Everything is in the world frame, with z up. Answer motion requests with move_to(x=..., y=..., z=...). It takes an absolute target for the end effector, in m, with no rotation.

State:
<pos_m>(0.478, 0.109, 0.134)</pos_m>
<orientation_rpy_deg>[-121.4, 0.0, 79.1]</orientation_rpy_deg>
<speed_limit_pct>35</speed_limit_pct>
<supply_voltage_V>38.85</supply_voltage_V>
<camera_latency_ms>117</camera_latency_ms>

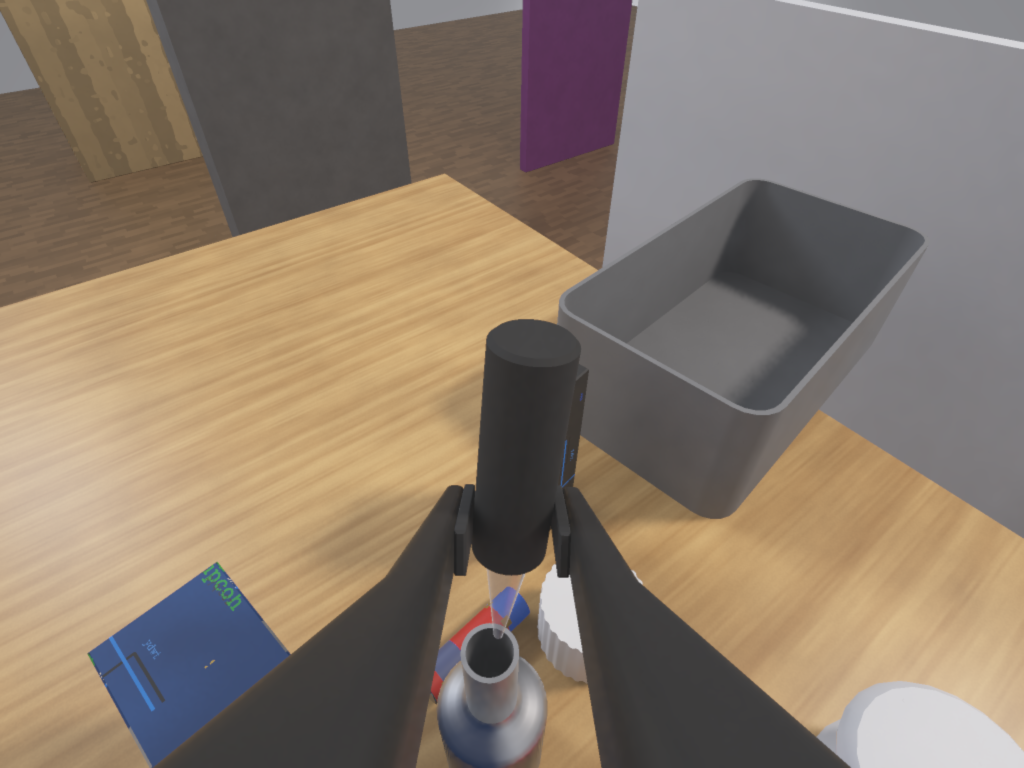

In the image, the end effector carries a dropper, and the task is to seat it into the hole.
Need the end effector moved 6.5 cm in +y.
move_to(x=0.478, y=0.174, z=0.134)
